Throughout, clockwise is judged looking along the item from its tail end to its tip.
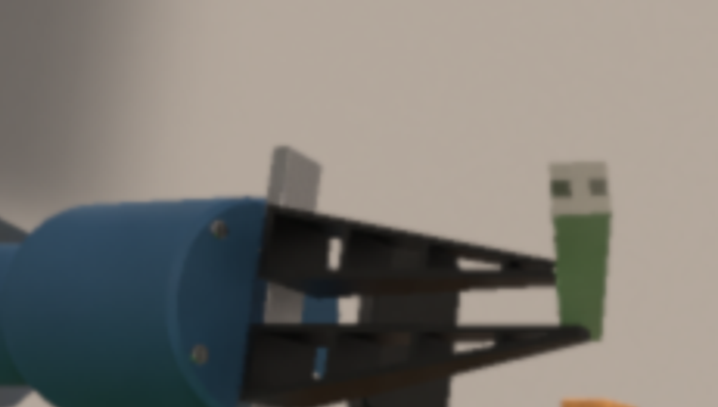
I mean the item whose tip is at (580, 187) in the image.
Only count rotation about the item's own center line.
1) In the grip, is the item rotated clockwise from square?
yes
